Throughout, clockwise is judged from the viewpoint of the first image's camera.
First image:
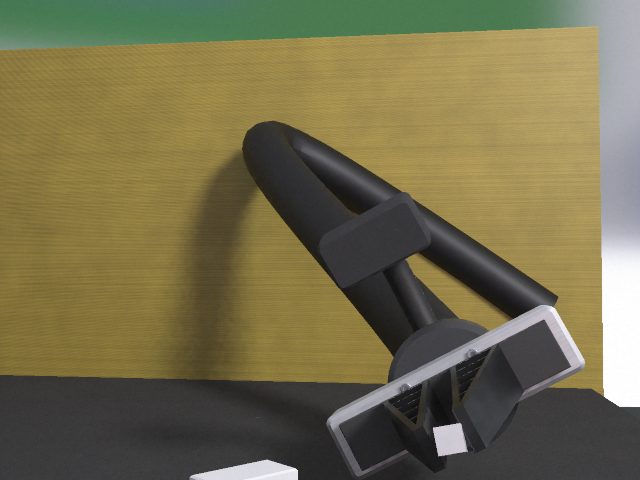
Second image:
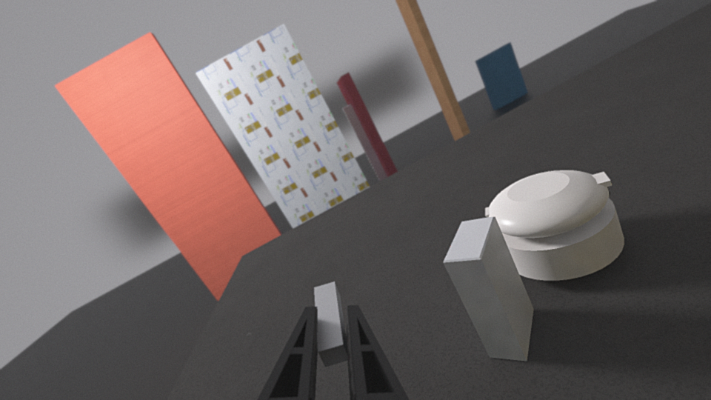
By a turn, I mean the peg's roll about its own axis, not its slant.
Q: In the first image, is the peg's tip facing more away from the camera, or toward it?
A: toward
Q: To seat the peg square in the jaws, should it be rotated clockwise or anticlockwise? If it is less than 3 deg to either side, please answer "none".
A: anticlockwise
